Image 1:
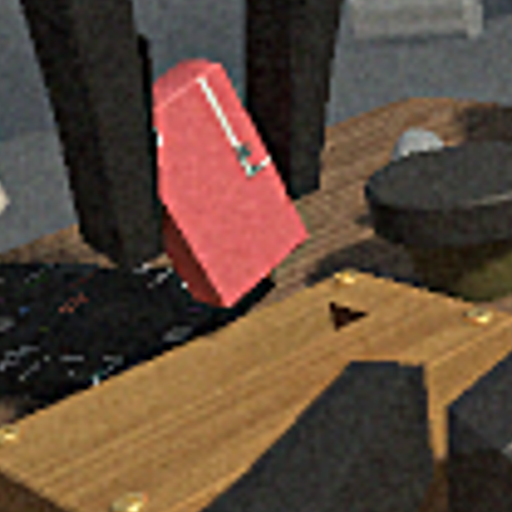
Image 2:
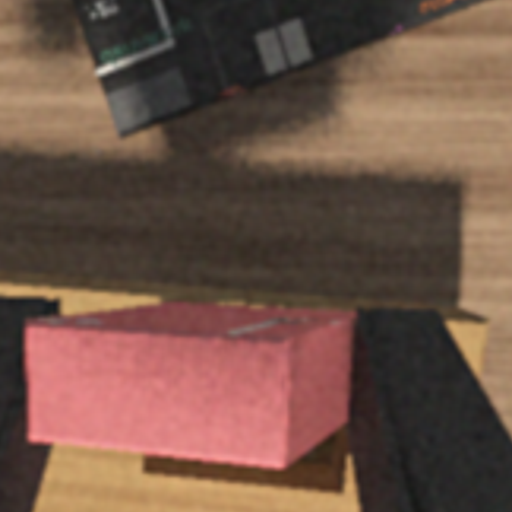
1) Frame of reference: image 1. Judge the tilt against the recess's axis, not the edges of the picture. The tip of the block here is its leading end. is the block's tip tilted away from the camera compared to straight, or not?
yes

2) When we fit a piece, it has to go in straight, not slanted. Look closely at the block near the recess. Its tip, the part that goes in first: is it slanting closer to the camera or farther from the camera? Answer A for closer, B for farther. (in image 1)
B

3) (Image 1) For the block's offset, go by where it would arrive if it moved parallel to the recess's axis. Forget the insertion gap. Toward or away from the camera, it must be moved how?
Toward the camera

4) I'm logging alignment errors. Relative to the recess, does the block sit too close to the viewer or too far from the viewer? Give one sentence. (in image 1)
It sits too far from the viewer.

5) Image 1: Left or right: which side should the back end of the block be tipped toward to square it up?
Right

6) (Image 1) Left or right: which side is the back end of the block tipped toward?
Left

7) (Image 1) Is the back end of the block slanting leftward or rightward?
It slants leftward.

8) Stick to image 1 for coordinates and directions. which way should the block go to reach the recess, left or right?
right

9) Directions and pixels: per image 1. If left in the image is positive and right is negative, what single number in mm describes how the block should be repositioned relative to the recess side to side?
-5.7 mm

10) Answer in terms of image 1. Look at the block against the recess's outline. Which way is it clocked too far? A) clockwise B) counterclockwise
B

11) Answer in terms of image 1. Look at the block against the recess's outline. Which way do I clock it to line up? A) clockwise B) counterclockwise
A
